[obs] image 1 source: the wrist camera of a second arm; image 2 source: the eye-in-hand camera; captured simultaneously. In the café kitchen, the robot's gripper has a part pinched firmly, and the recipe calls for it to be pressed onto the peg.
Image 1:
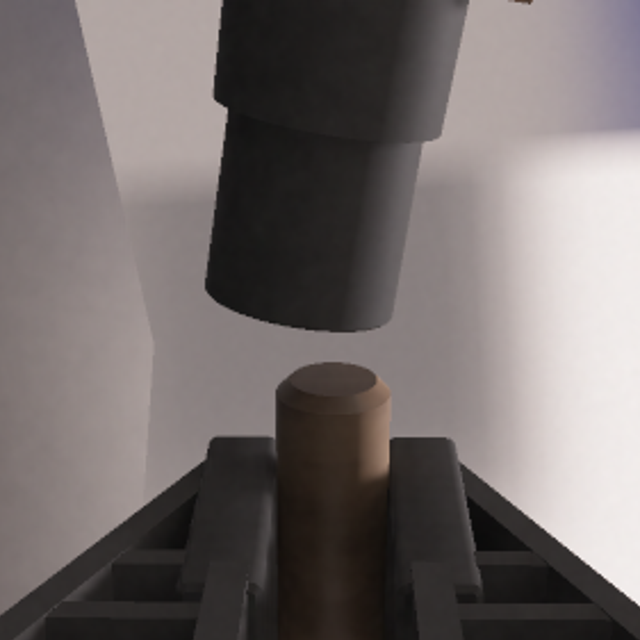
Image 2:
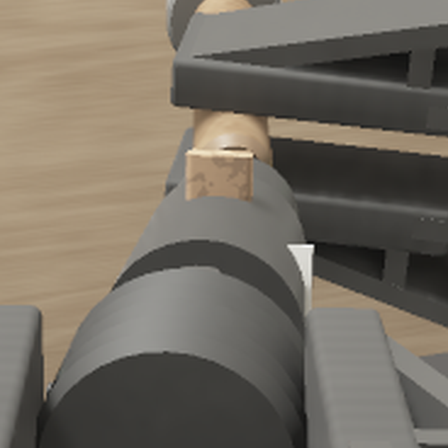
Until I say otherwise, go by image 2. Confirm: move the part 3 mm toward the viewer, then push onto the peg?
Not yet. Swing the part's back end 4.3° to the right and 9.1° away from the viewer, pivoting on its leading end. Then make that move, and push it straight on.
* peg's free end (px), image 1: (333, 378)
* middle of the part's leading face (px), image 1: (298, 303)
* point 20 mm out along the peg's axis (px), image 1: (336, 128)
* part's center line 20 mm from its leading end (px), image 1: (339, 40)
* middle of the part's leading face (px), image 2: (234, 218)
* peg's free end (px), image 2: (233, 174)
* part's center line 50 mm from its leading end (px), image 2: (199, 350)
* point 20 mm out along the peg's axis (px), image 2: (237, 243)
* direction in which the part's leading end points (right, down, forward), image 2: [0.04, -0.38, 0.92]
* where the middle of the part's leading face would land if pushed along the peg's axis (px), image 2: (232, 197)
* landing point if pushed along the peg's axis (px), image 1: (298, 378)
